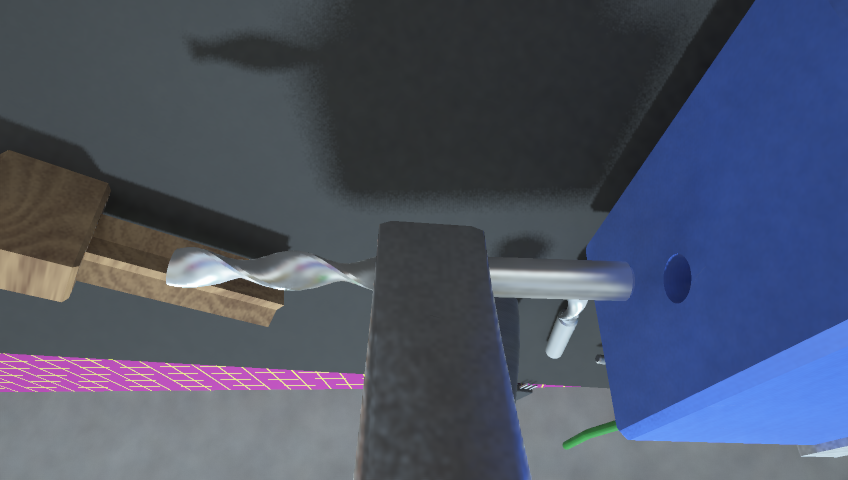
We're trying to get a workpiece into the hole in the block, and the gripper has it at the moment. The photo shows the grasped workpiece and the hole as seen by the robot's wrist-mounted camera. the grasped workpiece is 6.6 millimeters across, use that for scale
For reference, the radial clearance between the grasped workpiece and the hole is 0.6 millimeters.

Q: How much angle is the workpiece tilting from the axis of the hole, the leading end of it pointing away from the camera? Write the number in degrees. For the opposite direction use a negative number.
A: -2

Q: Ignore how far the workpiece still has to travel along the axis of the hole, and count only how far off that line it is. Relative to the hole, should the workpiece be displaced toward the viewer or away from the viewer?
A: Toward the viewer

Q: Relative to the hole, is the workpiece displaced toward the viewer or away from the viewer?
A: Away from the viewer

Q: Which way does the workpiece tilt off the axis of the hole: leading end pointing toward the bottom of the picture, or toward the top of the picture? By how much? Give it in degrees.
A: 1° up

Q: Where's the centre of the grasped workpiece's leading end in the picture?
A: (627, 281)

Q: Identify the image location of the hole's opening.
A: (676, 278)

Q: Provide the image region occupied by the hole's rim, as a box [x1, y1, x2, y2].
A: [663, 253, 691, 303]

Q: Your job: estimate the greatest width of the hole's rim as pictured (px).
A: 50

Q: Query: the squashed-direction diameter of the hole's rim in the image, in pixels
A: 28

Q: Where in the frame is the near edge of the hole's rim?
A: (691, 279)

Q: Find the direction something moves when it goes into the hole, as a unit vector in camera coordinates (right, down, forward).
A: [1.00, 0.05, 0.06]

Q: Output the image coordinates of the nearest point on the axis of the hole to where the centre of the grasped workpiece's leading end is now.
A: (642, 276)

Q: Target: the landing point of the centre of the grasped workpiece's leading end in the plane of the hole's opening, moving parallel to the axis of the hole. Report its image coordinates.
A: (660, 282)

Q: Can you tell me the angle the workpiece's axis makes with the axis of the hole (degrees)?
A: 2
